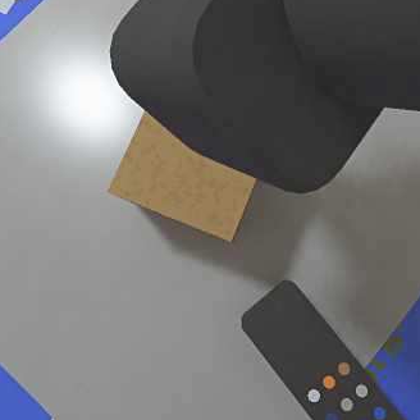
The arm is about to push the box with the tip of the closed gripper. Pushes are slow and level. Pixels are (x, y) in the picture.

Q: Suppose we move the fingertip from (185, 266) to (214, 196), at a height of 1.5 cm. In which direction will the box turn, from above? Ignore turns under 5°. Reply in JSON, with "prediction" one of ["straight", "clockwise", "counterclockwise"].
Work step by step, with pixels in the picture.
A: In the picture, it goes mostly up.
The center of mass is at (196, 175). Projected to the push's height, it's at (198, 179).
The push's line passes right of the center of mass.
Pushing up, right of the center of mass, turns it counterclockwise.
Answer: {"prediction": "counterclockwise"}
